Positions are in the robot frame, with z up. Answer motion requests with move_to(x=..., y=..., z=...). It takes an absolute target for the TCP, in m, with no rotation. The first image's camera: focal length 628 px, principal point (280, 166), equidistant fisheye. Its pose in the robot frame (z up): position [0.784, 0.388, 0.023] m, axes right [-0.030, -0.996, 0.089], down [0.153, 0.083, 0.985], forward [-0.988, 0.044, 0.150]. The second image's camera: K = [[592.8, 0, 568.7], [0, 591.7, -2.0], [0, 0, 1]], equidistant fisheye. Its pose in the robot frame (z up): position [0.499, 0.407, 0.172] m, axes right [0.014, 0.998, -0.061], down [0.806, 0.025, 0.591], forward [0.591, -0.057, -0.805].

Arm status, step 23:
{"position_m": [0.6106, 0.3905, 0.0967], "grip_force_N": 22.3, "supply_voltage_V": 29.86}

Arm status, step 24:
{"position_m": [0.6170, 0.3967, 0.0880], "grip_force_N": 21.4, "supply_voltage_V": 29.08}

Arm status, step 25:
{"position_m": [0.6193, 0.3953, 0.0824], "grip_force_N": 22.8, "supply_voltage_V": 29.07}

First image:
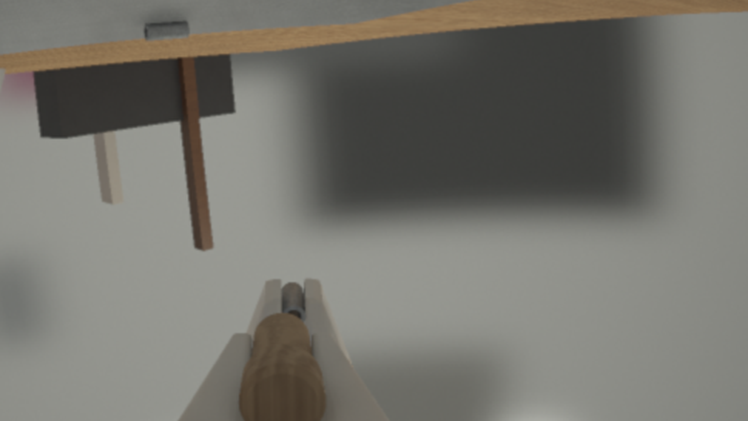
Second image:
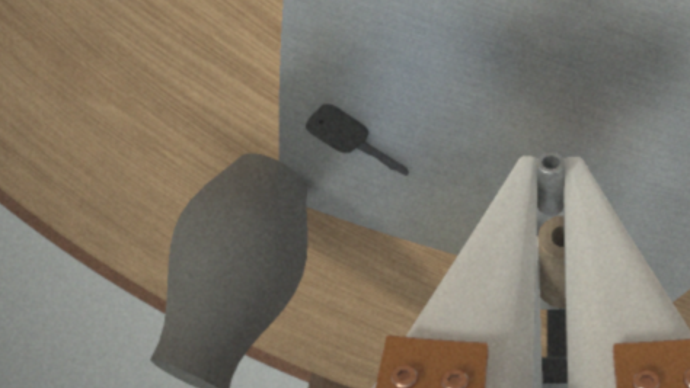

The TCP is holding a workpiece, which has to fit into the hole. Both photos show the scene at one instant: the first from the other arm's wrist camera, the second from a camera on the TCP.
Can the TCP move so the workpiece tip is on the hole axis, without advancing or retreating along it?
move_to(x=0.6194, y=0.3987, z=0.0822)

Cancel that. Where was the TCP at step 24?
[0.6170, 0.3967, 0.0880]
